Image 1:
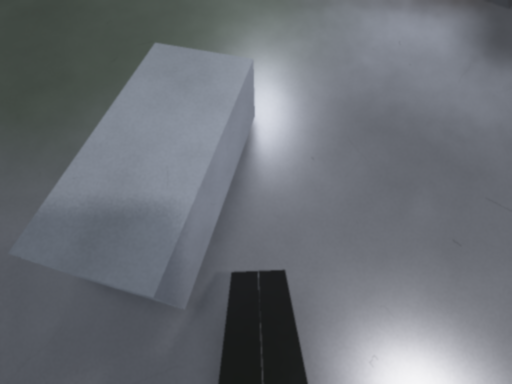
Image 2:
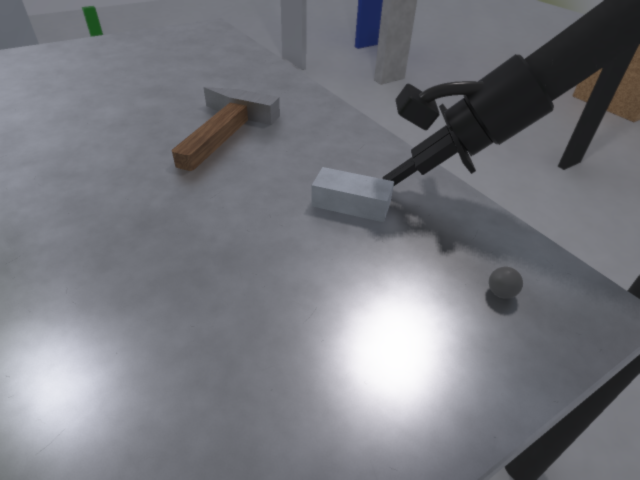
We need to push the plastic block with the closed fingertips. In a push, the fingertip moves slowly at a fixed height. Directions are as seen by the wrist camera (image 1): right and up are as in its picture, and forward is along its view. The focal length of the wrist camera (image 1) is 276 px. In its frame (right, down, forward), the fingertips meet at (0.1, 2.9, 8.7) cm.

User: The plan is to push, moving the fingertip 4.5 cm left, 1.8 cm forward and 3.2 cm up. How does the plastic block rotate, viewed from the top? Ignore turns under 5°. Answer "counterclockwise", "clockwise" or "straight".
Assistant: clockwise
